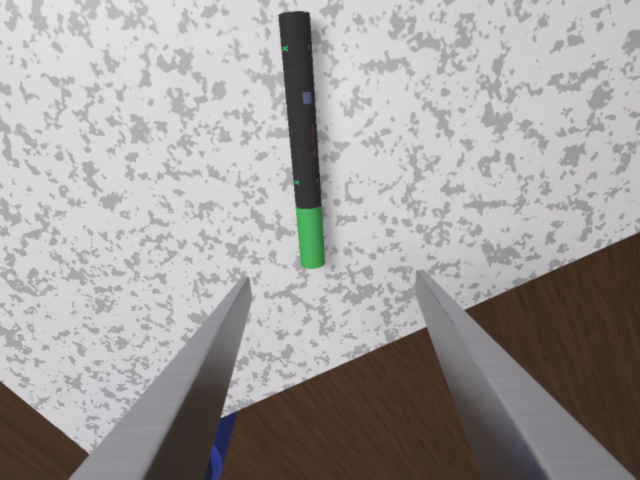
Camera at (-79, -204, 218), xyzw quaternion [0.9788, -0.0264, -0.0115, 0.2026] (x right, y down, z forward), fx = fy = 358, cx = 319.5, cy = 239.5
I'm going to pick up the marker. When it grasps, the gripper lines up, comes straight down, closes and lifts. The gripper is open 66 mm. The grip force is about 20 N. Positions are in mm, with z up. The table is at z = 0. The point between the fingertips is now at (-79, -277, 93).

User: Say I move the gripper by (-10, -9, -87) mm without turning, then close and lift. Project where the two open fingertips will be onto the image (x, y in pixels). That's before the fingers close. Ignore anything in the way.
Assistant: (262, 229) and (366, 225)

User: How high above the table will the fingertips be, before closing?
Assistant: 5 mm

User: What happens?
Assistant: It's held firmly, and lifts cleanly.

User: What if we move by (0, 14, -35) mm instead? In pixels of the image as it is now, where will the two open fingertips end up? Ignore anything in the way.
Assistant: (260, 224) and (399, 218)

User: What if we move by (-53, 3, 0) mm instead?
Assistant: (121, 286) and (283, 280)

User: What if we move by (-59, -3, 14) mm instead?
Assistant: (90, 320) and (264, 314)

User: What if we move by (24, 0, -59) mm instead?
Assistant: (314, 229) and (434, 224)

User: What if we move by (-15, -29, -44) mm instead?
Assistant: (246, 292) and (367, 287)

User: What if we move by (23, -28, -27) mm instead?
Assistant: (313, 304) and (445, 300)

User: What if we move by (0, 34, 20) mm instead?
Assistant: (224, 225) and (436, 217)
